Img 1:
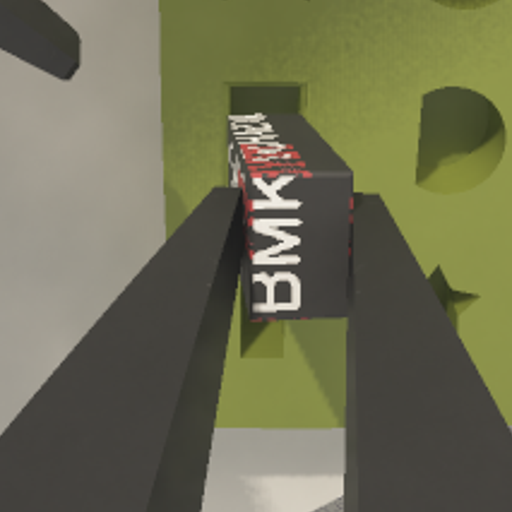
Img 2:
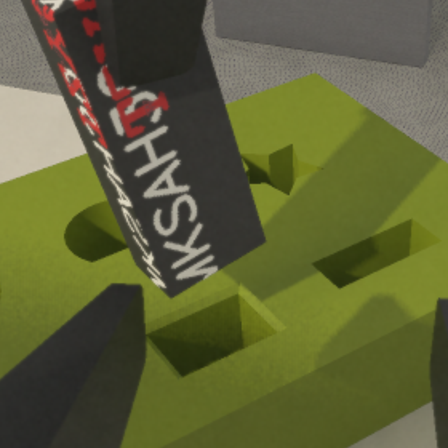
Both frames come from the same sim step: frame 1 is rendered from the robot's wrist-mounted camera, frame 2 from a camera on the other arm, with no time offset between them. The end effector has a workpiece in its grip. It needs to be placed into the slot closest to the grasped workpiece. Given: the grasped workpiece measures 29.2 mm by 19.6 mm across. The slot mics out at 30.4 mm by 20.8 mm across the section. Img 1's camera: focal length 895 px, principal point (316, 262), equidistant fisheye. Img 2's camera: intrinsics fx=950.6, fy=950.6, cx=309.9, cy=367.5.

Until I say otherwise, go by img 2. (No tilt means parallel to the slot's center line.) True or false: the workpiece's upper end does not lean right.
true
